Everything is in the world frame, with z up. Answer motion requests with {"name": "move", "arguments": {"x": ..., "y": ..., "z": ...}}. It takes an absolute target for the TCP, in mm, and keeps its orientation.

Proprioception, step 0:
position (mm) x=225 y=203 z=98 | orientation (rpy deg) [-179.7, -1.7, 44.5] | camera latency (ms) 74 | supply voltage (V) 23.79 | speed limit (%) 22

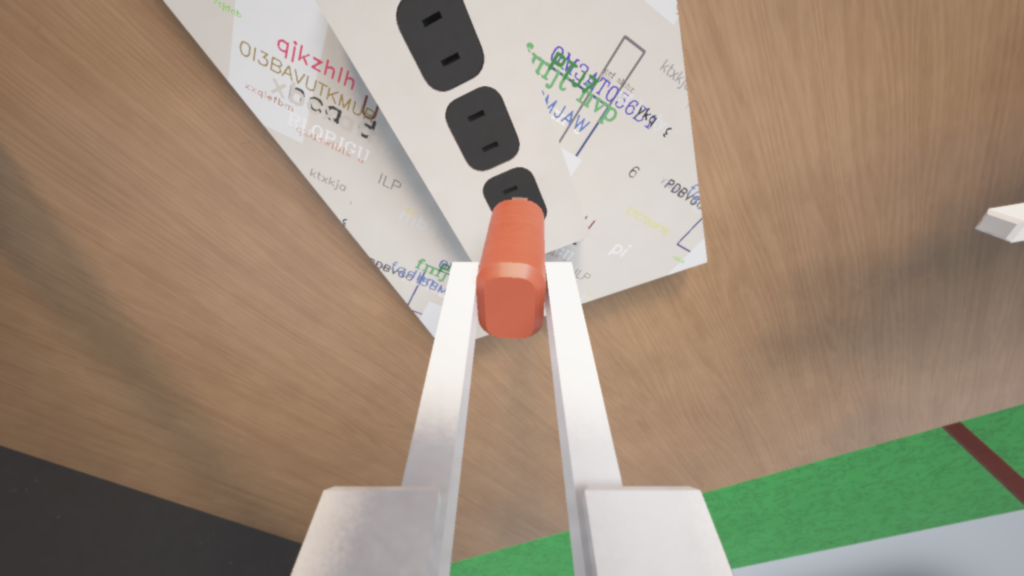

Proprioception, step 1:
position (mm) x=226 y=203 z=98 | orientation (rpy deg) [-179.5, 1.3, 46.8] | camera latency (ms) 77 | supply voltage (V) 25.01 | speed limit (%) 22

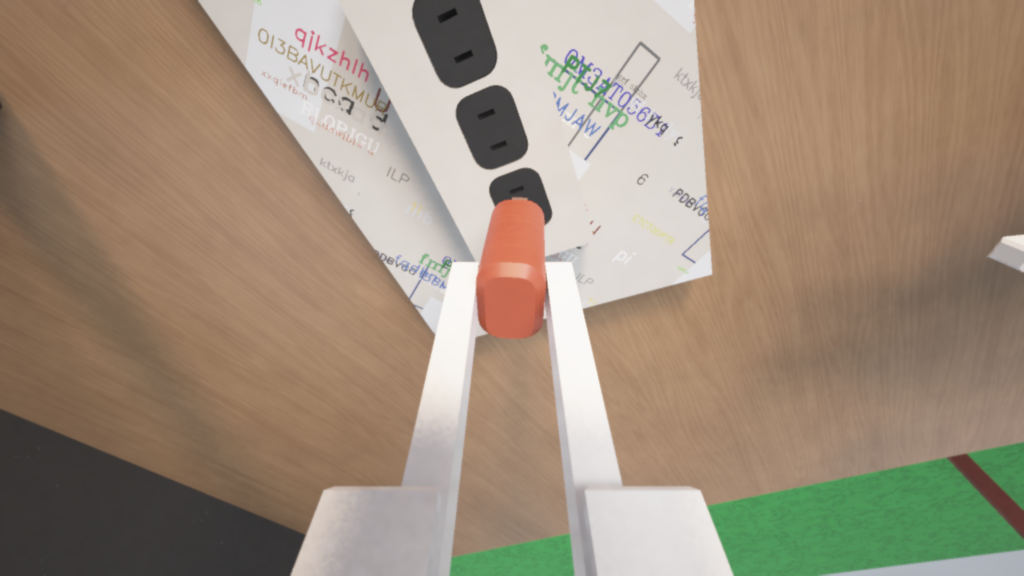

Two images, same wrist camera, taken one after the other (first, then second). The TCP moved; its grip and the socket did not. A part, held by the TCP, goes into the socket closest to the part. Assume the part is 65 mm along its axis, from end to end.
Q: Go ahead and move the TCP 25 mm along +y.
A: {"name": "move", "arguments": {"x": 226, "y": 228, "z": 98}}
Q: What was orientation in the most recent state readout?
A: [-179.5, 1.3, 46.8]
